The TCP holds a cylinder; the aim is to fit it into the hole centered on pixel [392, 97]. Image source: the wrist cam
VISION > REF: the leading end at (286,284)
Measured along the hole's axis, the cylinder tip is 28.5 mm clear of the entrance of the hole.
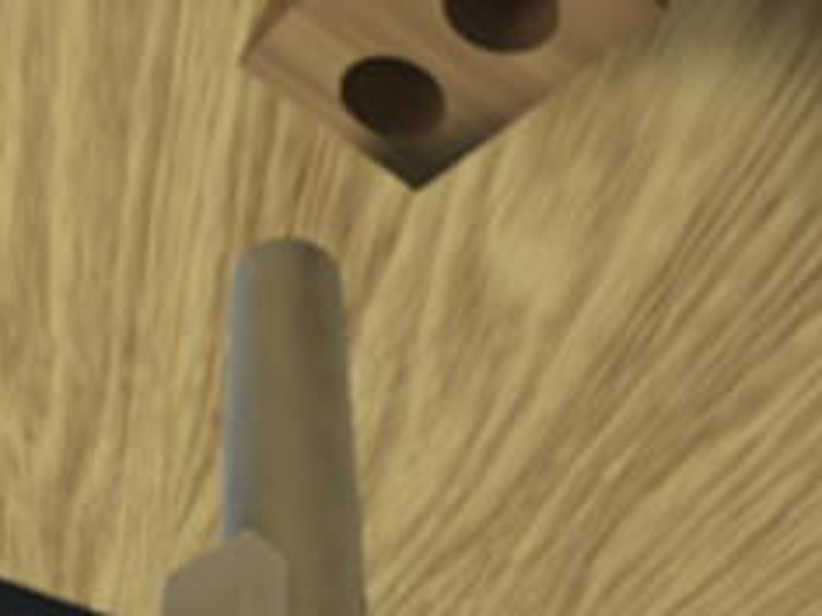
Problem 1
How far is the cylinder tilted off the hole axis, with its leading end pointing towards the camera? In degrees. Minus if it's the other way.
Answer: -20
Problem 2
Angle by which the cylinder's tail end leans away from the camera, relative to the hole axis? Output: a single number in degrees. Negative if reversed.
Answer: -20
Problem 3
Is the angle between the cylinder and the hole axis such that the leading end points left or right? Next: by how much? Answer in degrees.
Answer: Left, 12°
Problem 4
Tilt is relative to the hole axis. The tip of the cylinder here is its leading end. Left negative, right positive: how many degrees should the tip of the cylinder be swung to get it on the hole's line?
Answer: 12°
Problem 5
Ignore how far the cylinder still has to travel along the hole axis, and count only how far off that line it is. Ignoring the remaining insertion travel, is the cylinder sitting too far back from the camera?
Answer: Yes.
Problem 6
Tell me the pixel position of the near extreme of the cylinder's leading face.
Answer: (297,237)
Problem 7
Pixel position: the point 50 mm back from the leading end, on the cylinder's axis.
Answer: (290,527)
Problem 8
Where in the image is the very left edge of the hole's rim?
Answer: (339,79)
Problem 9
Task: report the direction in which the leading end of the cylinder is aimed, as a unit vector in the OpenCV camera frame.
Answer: [-0.01, -0.64, 0.77]
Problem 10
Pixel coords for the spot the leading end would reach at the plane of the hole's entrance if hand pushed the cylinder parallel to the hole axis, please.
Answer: (334,151)
